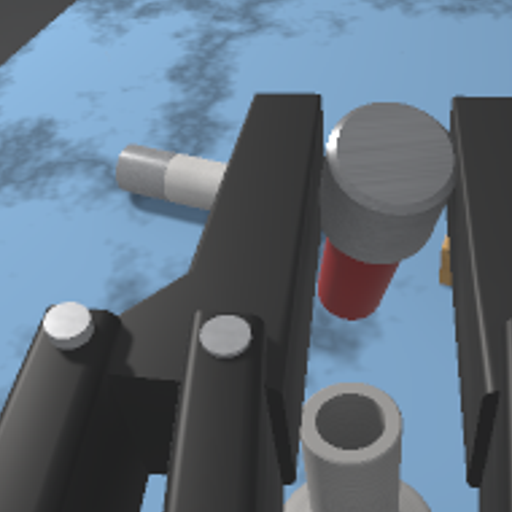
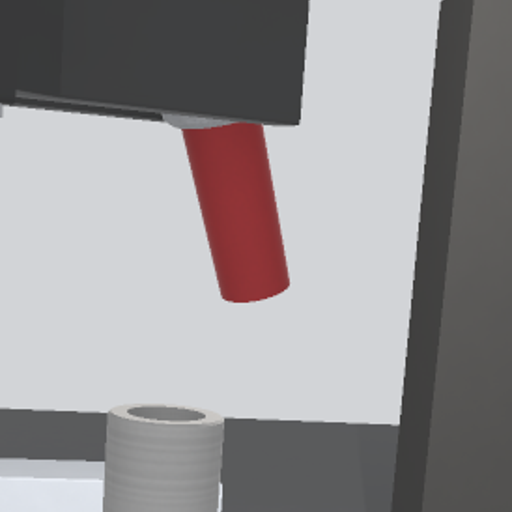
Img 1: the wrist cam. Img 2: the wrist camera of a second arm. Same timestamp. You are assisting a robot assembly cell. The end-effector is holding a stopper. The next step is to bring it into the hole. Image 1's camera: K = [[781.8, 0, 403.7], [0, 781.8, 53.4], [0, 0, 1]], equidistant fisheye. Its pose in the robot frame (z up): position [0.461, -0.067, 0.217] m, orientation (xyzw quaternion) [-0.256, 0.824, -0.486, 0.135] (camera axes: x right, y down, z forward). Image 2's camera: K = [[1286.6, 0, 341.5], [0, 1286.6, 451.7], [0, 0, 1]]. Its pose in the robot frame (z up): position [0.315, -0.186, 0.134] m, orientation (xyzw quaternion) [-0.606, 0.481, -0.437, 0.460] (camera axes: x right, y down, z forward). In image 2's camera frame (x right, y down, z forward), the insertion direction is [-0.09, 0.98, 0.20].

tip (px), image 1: (350,289)
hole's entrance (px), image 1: (350,421)
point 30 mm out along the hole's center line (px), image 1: (346,312)
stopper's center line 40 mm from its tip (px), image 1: (389,170)
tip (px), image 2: (255,288)
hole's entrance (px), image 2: (166,413)
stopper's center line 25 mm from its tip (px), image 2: (224,135)
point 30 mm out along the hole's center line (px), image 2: (178,223)
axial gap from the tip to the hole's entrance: 2.1 cm
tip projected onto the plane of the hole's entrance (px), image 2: (246,413)
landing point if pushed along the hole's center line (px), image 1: (352,362)
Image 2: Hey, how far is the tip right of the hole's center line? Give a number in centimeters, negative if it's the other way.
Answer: 1.3
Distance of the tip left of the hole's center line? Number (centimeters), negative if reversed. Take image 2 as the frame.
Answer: -1.3
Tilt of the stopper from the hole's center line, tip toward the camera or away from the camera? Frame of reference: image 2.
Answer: away
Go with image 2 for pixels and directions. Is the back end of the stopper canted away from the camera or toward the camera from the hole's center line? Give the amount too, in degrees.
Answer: toward, 16°
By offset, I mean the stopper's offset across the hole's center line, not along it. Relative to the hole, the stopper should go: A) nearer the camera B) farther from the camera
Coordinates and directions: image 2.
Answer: A
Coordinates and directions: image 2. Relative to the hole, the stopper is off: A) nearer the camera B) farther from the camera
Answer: B
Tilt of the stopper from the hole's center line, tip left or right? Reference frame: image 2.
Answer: right
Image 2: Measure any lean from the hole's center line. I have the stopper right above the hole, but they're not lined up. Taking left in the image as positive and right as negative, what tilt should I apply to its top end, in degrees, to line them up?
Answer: -15°
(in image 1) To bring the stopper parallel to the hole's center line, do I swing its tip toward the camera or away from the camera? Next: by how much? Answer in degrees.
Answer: toward, 21°
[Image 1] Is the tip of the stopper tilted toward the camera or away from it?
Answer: away
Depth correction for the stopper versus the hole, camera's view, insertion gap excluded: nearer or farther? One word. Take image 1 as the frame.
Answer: nearer
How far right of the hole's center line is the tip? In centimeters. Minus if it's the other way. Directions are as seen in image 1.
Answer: 0.1
